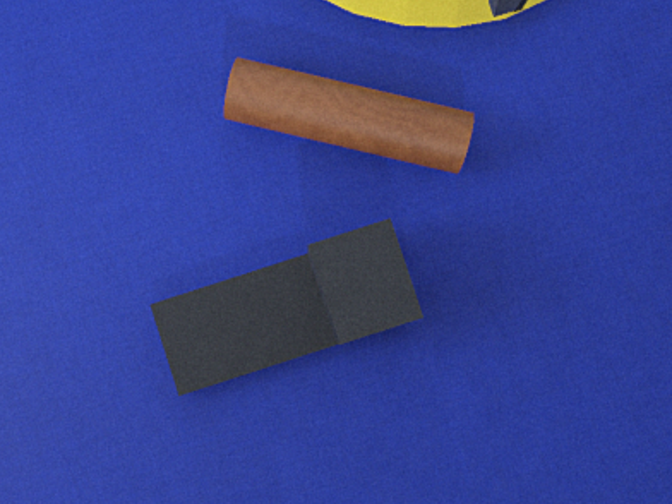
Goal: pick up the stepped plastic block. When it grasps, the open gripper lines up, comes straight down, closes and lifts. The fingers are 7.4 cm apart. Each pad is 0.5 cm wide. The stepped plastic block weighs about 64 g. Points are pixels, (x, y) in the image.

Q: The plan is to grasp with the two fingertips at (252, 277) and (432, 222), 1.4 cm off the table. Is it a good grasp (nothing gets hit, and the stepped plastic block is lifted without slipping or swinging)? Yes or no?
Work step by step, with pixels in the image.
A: Way in: clear.
The fingers overlap it by 2.4 cm from their tips.
Width at the pads: 3.1 cm
Once gripped, the pads press on it head-on.
Weight: about 64 g
Center of mass: (320, 298), 2.3 cm horizontally from the middle of where it's gripped
The pads can hold that.
Answer: Yes
